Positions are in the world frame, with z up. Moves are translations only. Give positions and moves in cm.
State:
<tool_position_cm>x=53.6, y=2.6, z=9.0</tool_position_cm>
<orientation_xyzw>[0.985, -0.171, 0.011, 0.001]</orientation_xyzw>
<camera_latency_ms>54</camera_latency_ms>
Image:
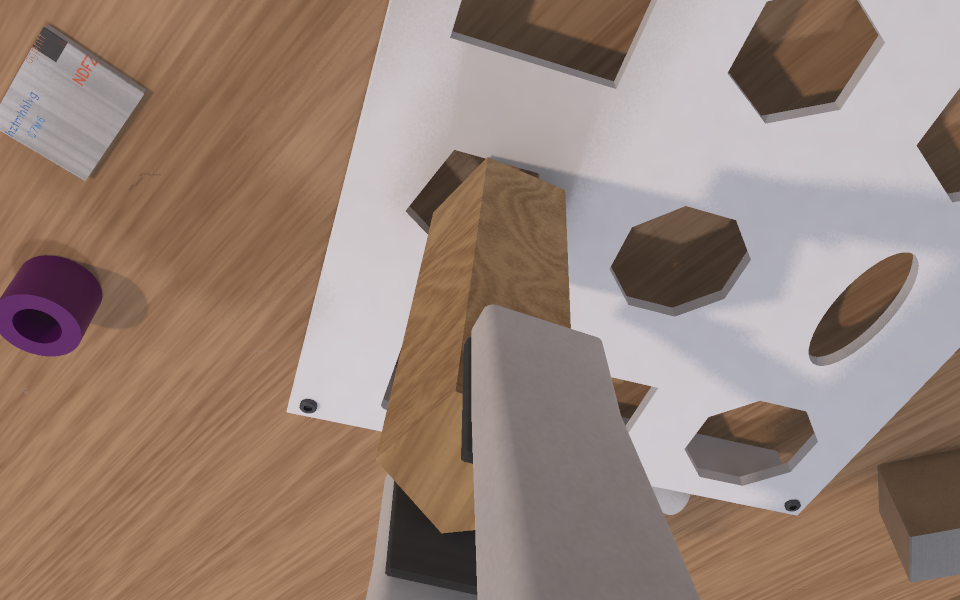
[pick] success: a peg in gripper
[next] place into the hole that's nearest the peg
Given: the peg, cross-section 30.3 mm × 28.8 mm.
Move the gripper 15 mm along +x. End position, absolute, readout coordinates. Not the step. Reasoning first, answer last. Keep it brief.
Now at x=53.6, y=2.6, z=9.0
Move by x=1.5, y=0.0, z=0.0
x: 53.6 + 1.5 = 55.1
y: 2.6 + 0.0 = 2.6
z: 9.0 + 0.0 = 9.0
Final answer: x=55.1, y=2.6, z=9.0
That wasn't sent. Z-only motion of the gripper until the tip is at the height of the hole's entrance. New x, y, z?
x=53.6, y=2.6, z=8.7
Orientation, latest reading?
[0.985, -0.171, 0.011, 0.001]
